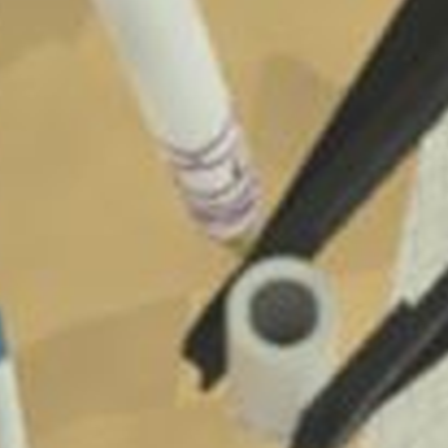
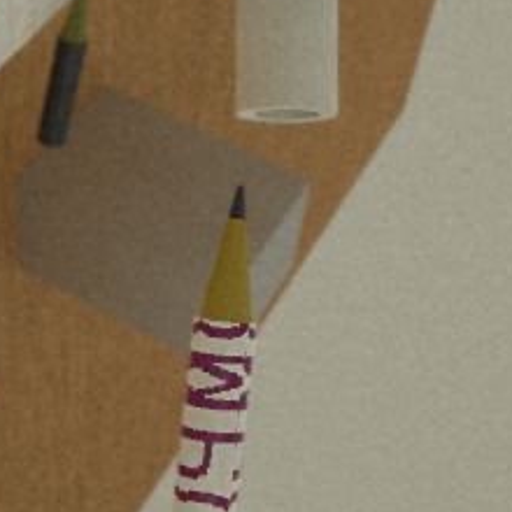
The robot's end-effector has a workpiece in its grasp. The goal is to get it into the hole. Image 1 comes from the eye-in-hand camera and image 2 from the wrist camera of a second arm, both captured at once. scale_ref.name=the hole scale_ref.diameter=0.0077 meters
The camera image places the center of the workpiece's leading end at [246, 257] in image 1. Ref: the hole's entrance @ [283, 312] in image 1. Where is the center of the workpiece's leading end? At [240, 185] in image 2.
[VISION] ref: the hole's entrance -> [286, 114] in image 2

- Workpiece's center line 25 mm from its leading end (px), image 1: [212, 171]
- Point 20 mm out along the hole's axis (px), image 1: [287, 255]
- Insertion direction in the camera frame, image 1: [0.07, 0.29, 0.95]
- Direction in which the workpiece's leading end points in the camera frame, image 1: [0.19, 0.31, 0.93]
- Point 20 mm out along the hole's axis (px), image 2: [287, 288]
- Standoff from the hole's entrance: 8.2 mm
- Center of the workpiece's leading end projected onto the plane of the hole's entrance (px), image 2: [240, 114]
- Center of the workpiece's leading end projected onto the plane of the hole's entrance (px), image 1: [245, 280]

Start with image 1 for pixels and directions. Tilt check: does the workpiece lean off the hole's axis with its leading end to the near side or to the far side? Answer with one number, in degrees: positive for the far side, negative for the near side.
-1

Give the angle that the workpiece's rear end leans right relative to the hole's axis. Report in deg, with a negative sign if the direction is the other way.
-7

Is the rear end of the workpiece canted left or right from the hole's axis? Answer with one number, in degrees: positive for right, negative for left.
-7

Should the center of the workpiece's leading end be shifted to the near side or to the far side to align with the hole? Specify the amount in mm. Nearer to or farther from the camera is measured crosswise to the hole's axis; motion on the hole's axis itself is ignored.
3.3 mm to the near side

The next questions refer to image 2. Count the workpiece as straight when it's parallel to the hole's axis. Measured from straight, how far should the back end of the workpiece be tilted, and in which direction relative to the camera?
4°, toward the camera

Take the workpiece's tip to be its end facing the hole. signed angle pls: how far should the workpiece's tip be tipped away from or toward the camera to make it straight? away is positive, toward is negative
+4°
